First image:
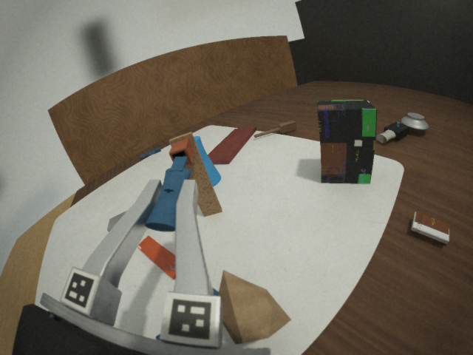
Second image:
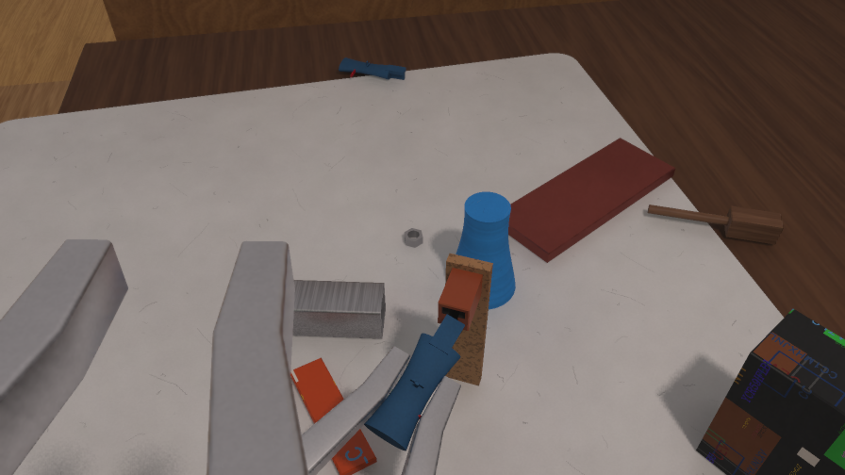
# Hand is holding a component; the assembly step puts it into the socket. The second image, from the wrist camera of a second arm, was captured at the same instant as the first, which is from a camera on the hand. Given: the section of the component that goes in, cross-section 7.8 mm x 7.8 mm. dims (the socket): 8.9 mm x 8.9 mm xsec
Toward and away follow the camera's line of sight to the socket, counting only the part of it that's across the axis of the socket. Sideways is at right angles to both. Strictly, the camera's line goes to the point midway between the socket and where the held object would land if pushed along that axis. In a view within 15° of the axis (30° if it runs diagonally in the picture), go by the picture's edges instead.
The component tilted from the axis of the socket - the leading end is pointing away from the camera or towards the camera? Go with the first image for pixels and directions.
Towards
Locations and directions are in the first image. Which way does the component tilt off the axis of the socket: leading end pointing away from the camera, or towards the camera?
Towards
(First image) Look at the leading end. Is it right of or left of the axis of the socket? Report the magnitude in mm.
1.7 mm right
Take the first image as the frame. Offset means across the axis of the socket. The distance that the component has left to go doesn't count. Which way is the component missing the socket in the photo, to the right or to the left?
It's missing it to the right.
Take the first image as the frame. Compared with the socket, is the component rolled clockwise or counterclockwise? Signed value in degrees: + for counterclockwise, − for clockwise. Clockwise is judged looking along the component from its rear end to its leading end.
-15
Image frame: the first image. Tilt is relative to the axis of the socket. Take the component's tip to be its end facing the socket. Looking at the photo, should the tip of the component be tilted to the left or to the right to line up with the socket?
To the left.
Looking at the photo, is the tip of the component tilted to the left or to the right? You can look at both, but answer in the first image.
To the right.
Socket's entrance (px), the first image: (180, 158)
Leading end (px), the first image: (182, 161)
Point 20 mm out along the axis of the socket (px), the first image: (175, 173)
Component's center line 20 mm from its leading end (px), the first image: (174, 183)
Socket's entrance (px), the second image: (453, 317)
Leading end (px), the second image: (454, 323)
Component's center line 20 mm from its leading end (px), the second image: (427, 367)
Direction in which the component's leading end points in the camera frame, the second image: [0.50, -0.72, 0.49]
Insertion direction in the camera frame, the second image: [0.32, -0.66, 0.68]
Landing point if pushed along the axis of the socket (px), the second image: (455, 320)
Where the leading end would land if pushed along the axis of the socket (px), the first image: (182, 160)
